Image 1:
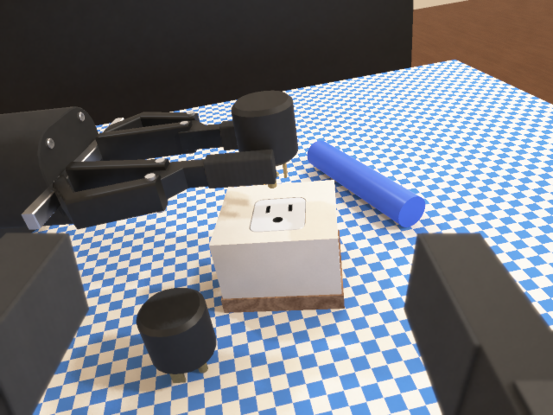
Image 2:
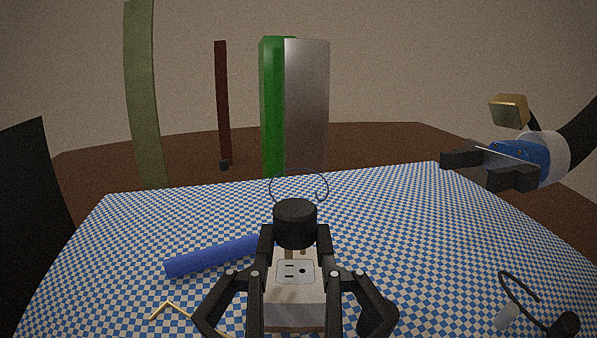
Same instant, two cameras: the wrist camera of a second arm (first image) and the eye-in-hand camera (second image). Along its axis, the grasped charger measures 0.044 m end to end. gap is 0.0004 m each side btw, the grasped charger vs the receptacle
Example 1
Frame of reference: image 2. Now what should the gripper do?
It's lined up and straight, so push it straight in.
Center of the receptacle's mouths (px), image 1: (278, 213)
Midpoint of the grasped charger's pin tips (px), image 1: (273, 181)
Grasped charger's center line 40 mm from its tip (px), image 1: (262, 109)
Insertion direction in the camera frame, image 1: [0.13, 0.83, 0.54]
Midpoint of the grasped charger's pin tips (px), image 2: (295, 253)
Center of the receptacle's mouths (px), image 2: (295, 270)
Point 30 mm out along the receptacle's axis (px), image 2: (295, 245)
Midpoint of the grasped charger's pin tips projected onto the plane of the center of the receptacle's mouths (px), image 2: (295, 270)
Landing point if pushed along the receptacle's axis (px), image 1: (278, 213)
